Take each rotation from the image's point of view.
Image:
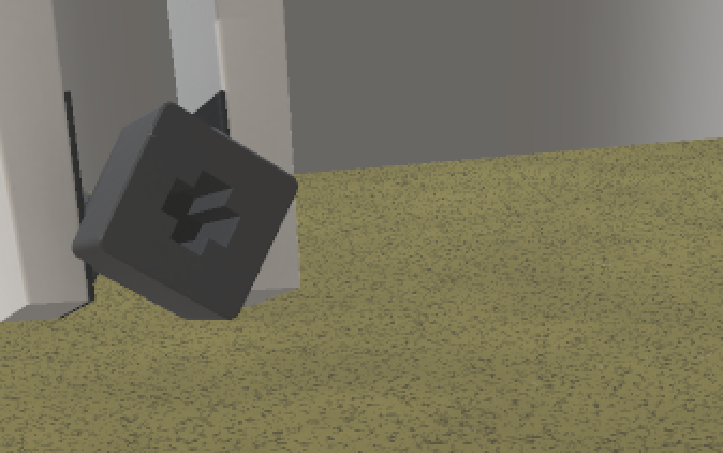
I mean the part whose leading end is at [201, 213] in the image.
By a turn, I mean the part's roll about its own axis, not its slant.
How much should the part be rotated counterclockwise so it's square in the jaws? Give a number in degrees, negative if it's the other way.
+31
